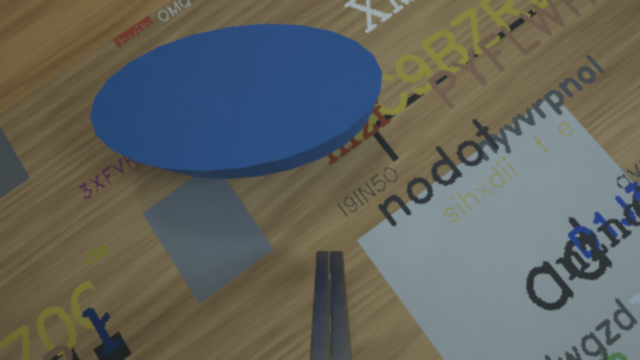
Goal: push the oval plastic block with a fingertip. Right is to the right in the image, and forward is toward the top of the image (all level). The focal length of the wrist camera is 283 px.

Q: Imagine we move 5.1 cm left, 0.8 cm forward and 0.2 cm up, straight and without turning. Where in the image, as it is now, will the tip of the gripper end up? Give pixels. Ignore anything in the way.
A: [187, 239]

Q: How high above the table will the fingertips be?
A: 1.3 cm

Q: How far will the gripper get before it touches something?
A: All the way

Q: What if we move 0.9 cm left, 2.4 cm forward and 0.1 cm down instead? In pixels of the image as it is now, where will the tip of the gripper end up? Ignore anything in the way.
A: [305, 196]

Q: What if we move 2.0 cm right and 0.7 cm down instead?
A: [383, 260]

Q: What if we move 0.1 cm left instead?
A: [325, 263]

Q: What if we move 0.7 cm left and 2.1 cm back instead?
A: [310, 326]
